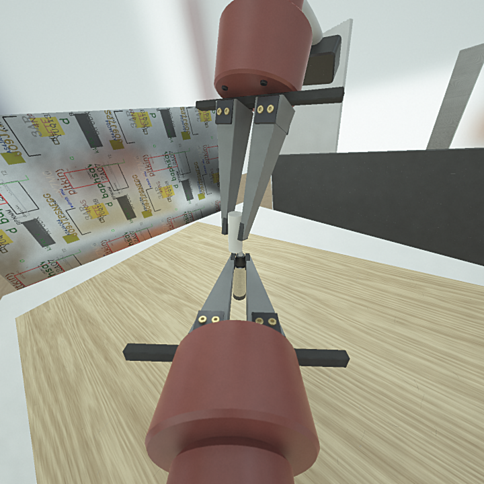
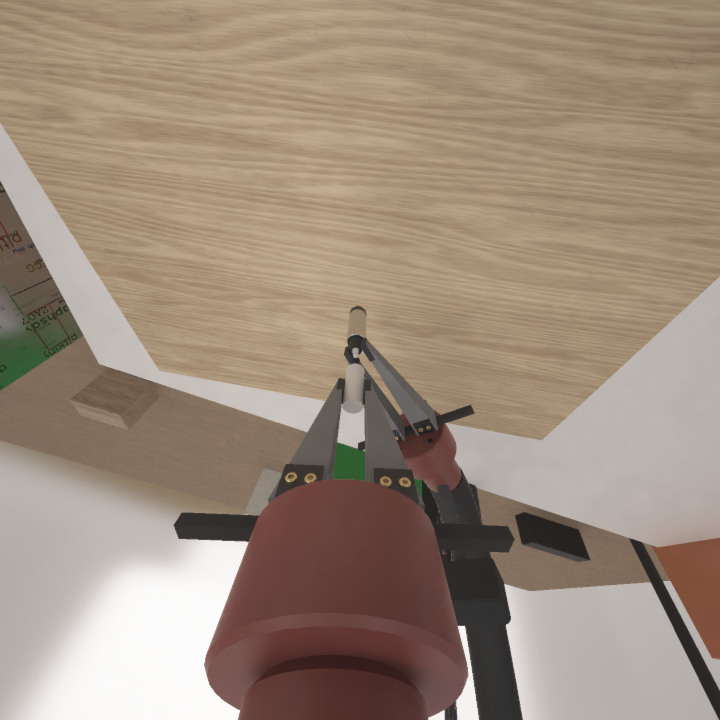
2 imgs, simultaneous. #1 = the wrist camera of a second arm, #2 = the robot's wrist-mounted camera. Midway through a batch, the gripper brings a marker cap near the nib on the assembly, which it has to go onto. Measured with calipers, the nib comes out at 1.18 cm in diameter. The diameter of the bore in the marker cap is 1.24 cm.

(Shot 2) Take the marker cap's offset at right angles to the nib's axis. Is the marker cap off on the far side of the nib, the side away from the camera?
Yes

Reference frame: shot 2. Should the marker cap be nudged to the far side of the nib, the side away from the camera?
No
